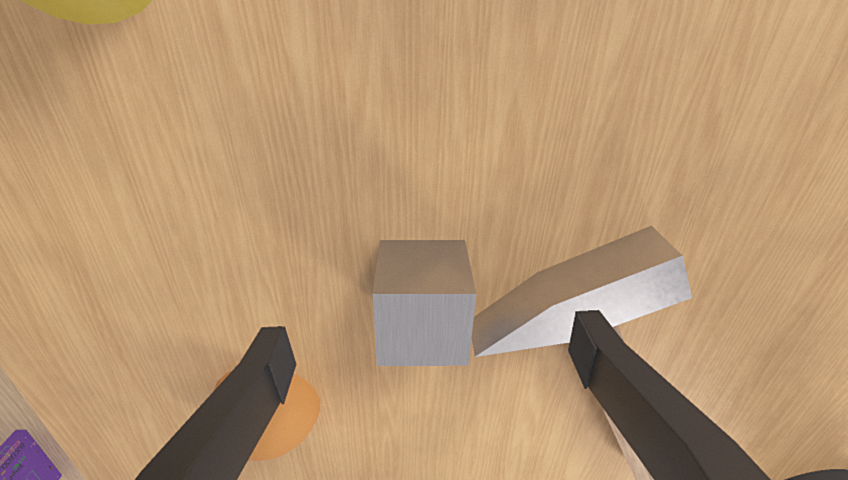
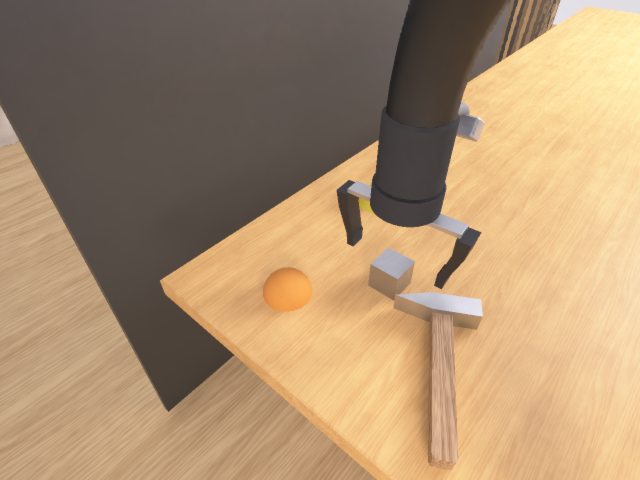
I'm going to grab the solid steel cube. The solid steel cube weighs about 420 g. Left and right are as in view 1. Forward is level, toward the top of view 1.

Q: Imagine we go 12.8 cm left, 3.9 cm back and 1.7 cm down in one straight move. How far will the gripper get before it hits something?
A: About 3.9 cm
